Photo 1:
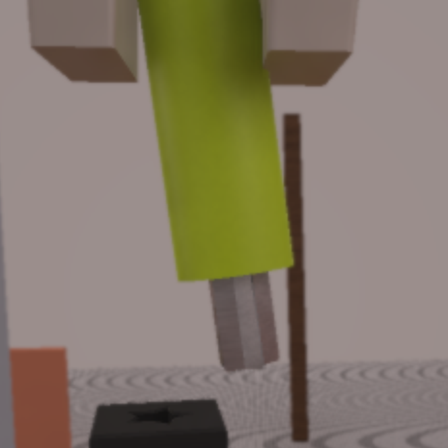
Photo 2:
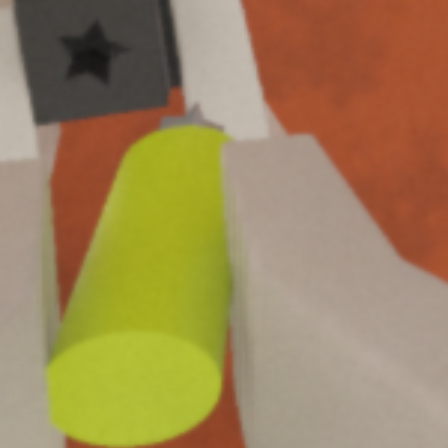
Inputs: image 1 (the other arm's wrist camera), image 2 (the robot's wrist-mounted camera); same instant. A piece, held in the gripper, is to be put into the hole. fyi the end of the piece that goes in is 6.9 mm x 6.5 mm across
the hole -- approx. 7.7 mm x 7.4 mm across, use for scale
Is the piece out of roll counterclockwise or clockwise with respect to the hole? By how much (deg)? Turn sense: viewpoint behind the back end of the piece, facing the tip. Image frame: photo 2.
Counterclockwise, 1°

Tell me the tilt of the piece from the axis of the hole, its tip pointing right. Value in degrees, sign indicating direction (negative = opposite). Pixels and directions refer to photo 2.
6

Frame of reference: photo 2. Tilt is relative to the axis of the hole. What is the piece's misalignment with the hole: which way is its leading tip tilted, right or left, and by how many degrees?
Right, 6 degrees

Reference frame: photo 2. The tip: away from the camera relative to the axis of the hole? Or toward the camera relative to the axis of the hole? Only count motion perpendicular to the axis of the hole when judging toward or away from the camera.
Away

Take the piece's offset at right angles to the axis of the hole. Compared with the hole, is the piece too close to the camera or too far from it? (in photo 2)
Too far
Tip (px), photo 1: x=248, y=365
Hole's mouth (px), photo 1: x=157, y=415
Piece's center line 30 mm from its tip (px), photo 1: x=211, y=94
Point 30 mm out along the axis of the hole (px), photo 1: x=146, y=166
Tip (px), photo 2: x=192, y=130
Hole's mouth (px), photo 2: x=91, y=54
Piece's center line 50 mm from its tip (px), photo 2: x=131, y=377
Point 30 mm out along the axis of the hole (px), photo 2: x=69, y=148
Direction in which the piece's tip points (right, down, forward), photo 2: [0.04, -0.16, 0.99]
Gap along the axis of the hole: 7.2 mm
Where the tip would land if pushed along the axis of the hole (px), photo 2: x=192, y=109
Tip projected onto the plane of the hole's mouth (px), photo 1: x=250, y=428
